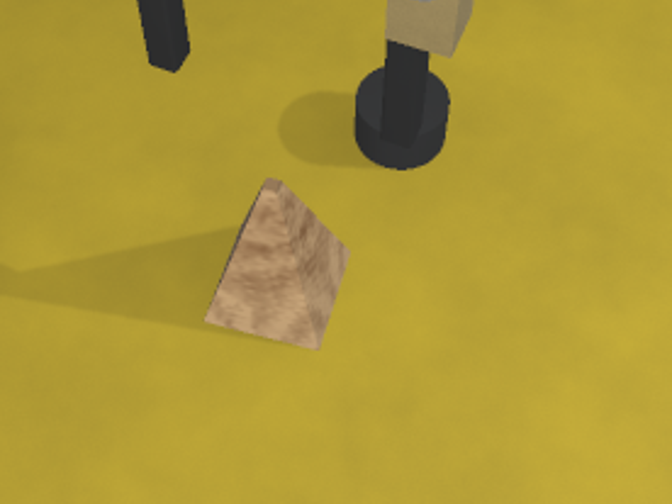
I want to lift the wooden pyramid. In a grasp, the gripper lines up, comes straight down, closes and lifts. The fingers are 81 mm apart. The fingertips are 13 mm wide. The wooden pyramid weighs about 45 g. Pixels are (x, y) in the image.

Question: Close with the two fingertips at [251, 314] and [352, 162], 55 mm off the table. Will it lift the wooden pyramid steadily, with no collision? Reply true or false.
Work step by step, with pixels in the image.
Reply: Way in: clear.
The fingers overlap it by 7 mm from their tips.
They meet a corner or a slope.
That's too steep for friction to hold.
Answer: false
